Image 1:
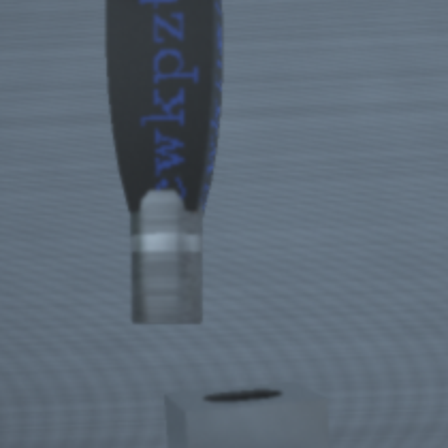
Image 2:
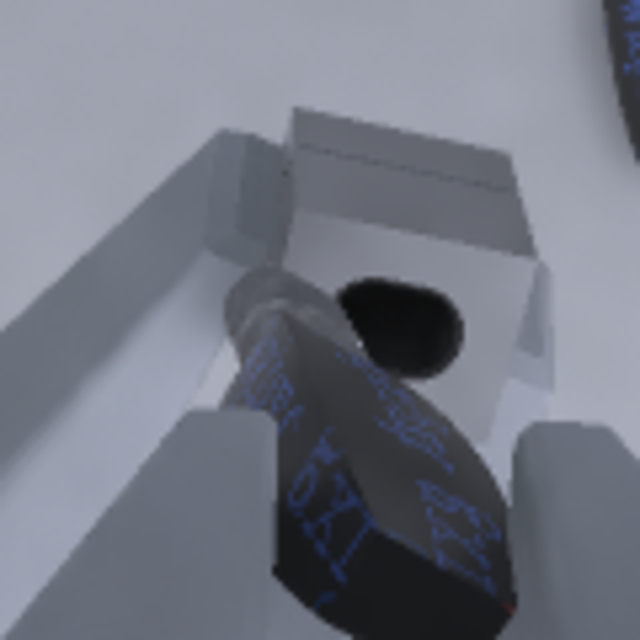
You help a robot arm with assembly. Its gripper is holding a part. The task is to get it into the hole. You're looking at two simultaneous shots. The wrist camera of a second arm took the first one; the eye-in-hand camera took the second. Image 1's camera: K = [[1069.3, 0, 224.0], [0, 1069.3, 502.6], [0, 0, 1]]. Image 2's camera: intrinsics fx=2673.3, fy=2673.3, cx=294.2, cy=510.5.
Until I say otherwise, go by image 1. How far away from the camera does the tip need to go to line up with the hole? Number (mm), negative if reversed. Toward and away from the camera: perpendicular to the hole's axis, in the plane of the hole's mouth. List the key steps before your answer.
Image 1: tip at [167, 323], hole at [242, 395]
Image 2: tip at [285, 319], hole at [393, 329]
Let g be the gap along the axis, d the offset away from image 1's camera, and s the offset to the right in image 1
s ≈ -8.3 mm
In image 1 it looks 8.7 mm out along the axis: 0.99 g + 0.17 d + 0.01 s = 8.7
In image 2 it looks -1.5 mm out along the axis: 0.37 g - 0.79 d + 0.49 s = -1.5
Solving: g = 8.7 mm, d = 0.8 mm
Final answer: -0.8

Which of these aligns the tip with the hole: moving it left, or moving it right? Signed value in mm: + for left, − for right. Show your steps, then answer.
Tip at [167, 323], hole at [242, 395]
Gap along the axis ≈ 8.8 mm
Pushed straight in, it lands at [172, 398]
Its miss has a component of 70.3 px left
Scale that way ≈ 8.52 px/mm
Offset = 70.3 / 8.52 = 8.3 mm
Final answer: -8.3

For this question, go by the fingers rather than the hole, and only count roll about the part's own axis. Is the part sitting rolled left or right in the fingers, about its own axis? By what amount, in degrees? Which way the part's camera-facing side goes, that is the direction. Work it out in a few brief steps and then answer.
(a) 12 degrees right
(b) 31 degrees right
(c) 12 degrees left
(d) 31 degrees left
Across its tip, its midline runs from [134, 323] to [200, 323]
Square in the fingers, that would run from [135, 323] to [198, 324]
So it's rolled about 31° left
Final answer: d

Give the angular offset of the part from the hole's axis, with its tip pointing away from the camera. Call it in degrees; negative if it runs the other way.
-8

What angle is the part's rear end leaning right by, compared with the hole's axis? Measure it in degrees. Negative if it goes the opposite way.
+4

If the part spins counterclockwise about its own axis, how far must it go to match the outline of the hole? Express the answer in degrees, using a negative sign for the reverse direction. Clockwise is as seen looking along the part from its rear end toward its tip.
+21

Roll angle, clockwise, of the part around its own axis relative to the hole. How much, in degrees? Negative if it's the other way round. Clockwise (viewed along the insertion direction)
+21
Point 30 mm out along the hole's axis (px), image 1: [228, 125]
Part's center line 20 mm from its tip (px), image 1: [166, 144]
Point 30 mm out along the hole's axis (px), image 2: [416, 524]
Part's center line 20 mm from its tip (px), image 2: [328, 415]
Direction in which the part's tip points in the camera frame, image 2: [-0.12, -0.33, 0.93]
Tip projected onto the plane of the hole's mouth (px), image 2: [284, 271]
